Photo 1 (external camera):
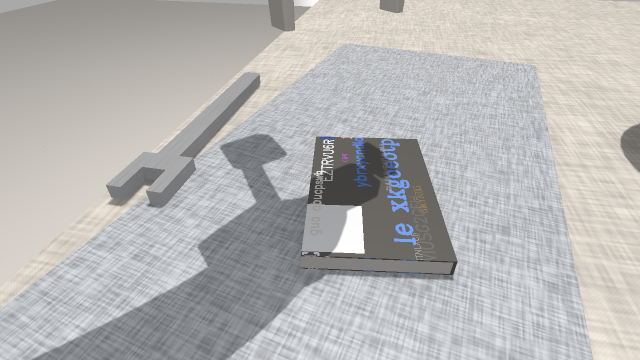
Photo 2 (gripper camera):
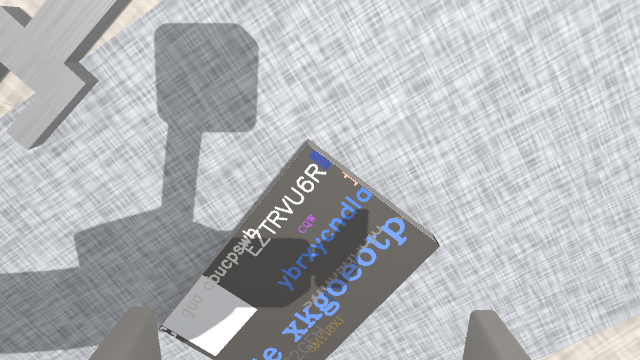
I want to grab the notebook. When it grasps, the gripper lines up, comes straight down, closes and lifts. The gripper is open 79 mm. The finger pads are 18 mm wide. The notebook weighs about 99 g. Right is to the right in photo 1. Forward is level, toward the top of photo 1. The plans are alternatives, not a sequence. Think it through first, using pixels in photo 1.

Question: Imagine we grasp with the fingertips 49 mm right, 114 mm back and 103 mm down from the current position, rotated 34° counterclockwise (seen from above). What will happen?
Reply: Open fingertips: (423, 327) and (442, 220)
Their height above the table: 4 mm
Way in: a finger hits the notebook at (430, 209).
Answer: A finger hits the notebook on the way in.

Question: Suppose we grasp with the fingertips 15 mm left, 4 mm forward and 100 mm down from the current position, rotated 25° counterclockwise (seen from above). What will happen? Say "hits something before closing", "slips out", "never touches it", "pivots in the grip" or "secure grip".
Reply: Open fingertips: (291, 174) and (340, 129)
Their height above the table: 7 mm
Way in: clear.
The fingers overlap it by 4 mm from their tips.
They meet a corner or a slope.
That's too steep for friction to hold.
Answer: slips out
